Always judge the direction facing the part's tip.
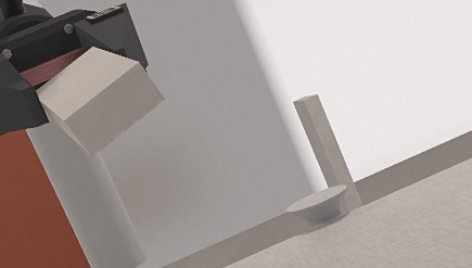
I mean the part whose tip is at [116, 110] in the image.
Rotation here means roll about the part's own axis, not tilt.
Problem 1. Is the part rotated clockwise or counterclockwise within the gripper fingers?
counterclockwise
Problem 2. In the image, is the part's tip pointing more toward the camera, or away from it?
toward
